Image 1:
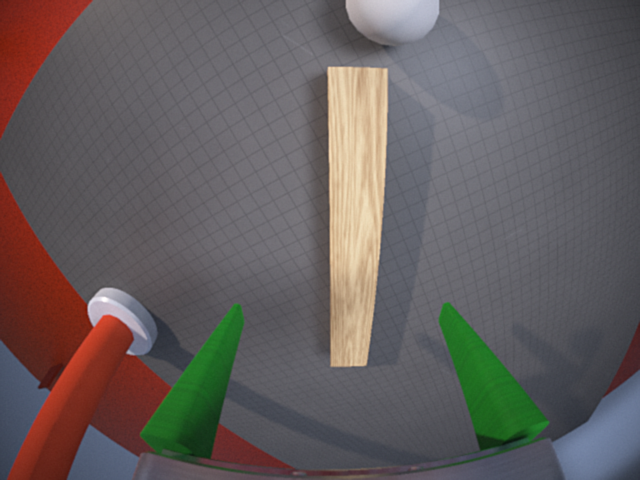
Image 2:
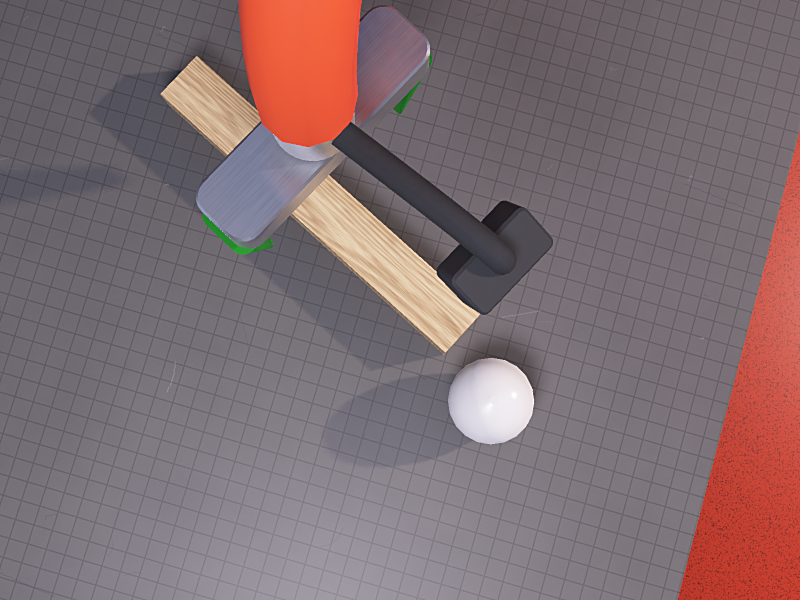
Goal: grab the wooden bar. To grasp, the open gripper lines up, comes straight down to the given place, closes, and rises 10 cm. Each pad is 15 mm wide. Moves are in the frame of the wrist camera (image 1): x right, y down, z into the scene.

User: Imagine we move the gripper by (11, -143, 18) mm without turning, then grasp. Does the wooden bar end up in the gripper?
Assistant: Yes.

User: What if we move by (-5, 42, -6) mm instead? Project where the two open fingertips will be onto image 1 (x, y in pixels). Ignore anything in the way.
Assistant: (236, 387) and (428, 386)

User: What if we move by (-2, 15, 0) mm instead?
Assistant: (240, 338) and (435, 337)

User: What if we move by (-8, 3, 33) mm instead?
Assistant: (244, 304) and (410, 304)

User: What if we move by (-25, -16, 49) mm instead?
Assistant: (226, 272) and (380, 273)

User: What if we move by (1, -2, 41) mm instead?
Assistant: (259, 294) and (418, 294)

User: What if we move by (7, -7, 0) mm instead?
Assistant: (255, 300) and (452, 298)

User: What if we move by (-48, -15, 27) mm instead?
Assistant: (183, 276) and (349, 280)
